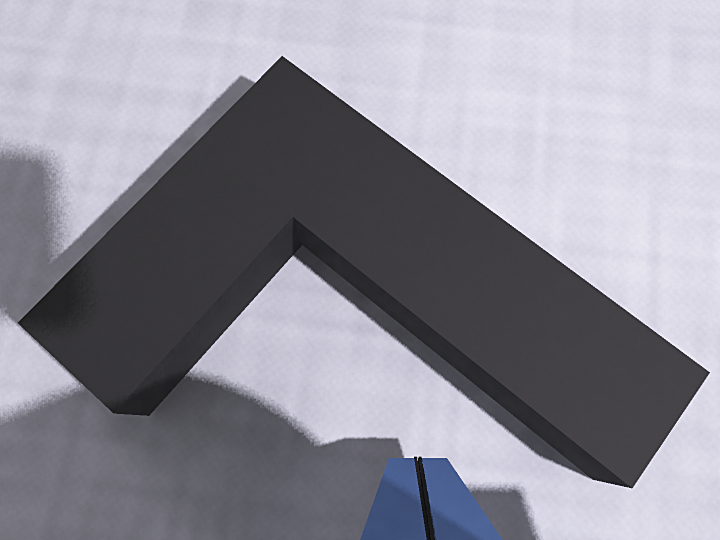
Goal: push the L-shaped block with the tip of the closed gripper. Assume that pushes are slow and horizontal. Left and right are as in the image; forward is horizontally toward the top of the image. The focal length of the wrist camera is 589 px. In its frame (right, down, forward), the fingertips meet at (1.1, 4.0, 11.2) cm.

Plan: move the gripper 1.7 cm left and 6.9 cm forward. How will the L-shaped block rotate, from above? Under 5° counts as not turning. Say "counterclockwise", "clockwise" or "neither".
counterclockwise
